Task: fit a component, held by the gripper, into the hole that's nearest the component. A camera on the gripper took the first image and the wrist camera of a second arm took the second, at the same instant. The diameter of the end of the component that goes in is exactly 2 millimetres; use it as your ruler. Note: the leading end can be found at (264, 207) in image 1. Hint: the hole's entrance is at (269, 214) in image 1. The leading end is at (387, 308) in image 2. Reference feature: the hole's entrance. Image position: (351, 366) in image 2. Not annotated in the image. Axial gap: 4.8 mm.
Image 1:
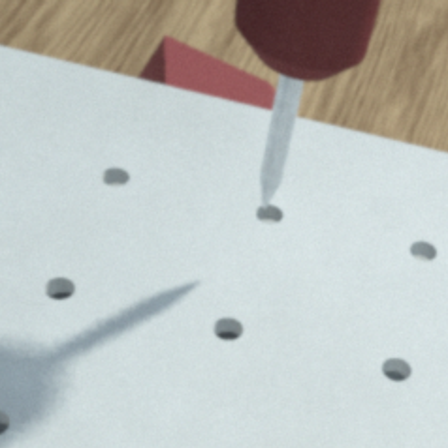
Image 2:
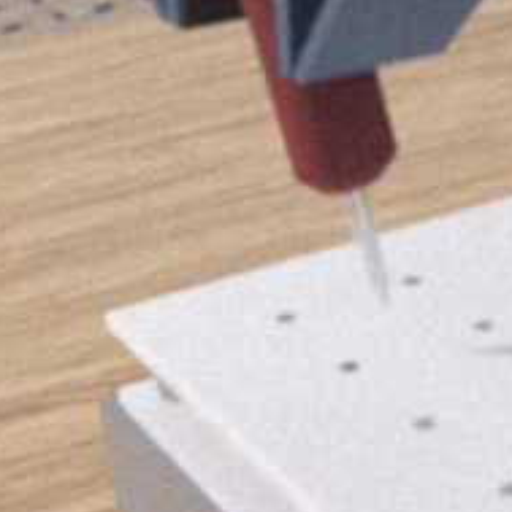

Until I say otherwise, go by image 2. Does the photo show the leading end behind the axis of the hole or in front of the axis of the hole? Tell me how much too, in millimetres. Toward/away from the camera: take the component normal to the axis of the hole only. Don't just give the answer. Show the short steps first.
Image 2: leading end at (387, 308), hole at (351, 366)
Image 1: leading end at (264, 207), hole at (269, 214)
Let g be the gap along the axis, d the offset away from image 2's camera, and s the offset to the right in image 2
s ≈ 4.1 mm
In image 2 it looks 5.4 mm out along the axis: 0.9 g + 0.43 d - 0.01 s = 5.4
In image 1 it looks -0.5 mm across the axis (right is positive): 0.81 d - 0.59 s = -0.5
Solving: g = 4.9 mm, d = 2.4 mm
Answer: 2.4 mm behind
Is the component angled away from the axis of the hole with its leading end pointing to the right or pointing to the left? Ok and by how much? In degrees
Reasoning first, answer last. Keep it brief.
Leading end at (387, 308)
20 mm back along its center line: (334, 121)
If it were straight, that would be at (368, 117)
The difference has a component of 34.1 px to the left
At about 10.58 px/mm, that's 34.1 / 10.58 = 3.2 mm
Its top leans asin(3.2 / 20) = 9° that way, so its leading end points to the right
Answer: 9 degrees right
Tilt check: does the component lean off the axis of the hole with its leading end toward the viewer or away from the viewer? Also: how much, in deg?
2 degrees toward
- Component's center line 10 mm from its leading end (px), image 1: (286, 103)
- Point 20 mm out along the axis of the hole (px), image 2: (330, 178)
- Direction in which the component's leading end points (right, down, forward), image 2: [0.29, 0.87, 0.39]
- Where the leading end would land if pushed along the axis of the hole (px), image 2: (391, 352)
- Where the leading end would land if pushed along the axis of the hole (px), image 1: (261, 248)
